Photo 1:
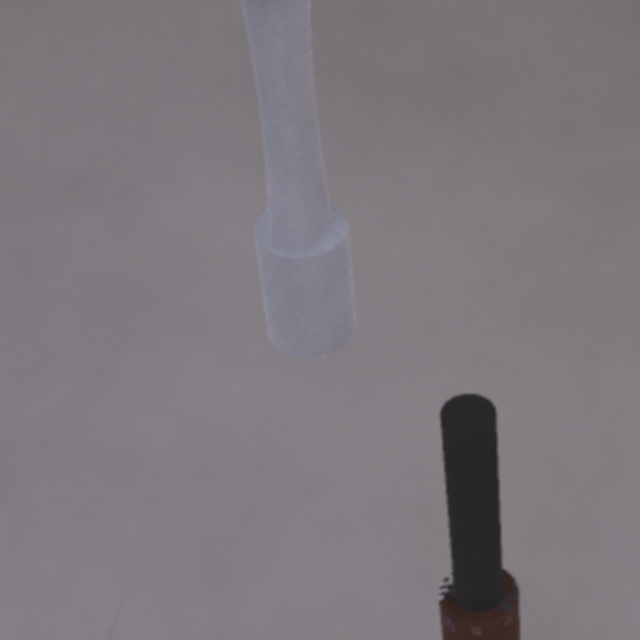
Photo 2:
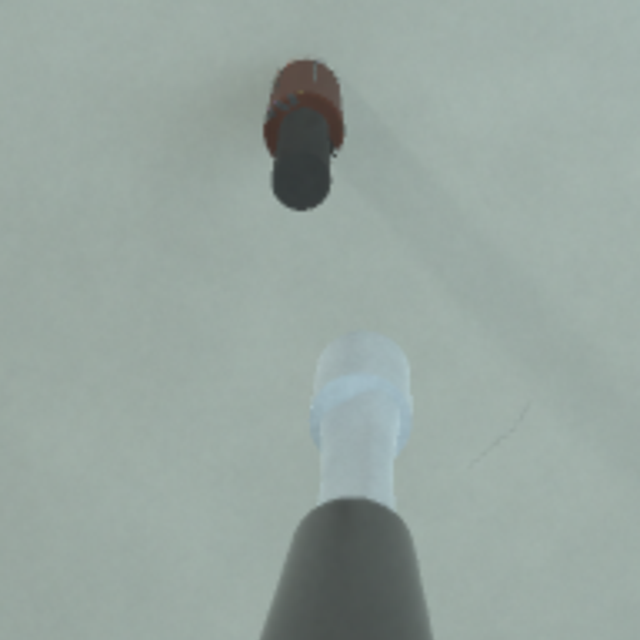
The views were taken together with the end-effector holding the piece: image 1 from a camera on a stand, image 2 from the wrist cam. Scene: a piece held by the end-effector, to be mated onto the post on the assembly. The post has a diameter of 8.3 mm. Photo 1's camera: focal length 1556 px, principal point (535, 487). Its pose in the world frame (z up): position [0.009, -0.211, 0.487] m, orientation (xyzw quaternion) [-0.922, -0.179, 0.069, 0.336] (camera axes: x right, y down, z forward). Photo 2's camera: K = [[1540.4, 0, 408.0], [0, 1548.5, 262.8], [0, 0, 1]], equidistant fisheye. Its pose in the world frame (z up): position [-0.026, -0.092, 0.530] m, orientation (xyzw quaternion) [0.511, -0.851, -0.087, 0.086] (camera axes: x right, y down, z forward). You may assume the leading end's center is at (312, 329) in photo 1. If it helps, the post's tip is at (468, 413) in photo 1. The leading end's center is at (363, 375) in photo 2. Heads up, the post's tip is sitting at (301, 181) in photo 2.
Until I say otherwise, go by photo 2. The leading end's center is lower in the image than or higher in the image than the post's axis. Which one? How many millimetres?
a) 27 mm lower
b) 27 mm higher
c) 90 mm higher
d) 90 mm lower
a

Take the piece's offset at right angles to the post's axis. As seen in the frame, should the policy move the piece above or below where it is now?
Above

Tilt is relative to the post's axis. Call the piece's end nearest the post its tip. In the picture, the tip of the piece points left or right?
right

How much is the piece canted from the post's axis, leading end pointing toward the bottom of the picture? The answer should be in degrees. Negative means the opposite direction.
0

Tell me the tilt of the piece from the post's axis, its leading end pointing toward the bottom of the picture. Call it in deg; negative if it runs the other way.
0

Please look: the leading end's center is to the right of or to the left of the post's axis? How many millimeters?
Right, 8 mm

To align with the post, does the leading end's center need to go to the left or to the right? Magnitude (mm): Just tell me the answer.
Left, 8 mm
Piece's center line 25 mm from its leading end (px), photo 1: (297, 196)
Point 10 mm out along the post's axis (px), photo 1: (465, 365)
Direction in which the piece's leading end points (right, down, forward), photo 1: [-0.03, 0.67, 0.74]
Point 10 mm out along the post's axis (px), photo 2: (300, 195)
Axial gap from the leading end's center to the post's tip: 2 mm
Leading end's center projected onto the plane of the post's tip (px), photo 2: (362, 370)
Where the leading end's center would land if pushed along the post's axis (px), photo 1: (313, 339)
